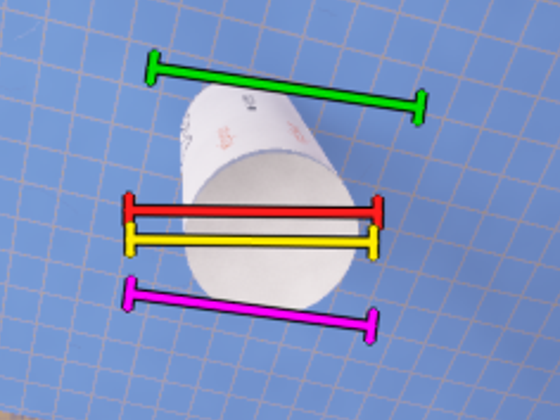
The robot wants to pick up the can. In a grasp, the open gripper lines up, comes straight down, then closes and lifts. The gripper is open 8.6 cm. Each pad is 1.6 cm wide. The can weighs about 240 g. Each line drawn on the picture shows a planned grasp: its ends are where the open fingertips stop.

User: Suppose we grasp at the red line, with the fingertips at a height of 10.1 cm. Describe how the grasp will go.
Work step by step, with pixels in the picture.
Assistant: Open fingertips: (128, 210) and (377, 213)
Way in: clear.
The fingers overlap it by 3.3 cm from their tips.
Width at the pads: 5.2 cm
Once gripped, the pads press on it head-on.
Weight: about 240 g
Center of mass: (251, 177), 0.2 cm horizontally from the middle of where it's gripped
The pads can hold that.
Answer: It's held firmly, and lifts cleanly.
